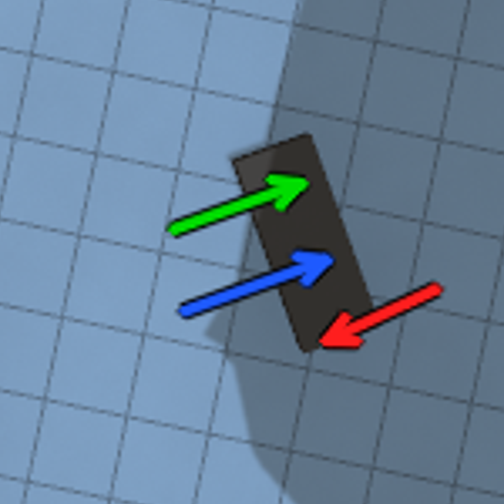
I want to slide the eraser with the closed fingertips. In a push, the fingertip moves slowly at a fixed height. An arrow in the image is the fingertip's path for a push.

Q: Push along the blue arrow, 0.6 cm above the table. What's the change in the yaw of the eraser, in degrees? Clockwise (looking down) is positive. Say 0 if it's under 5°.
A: -36
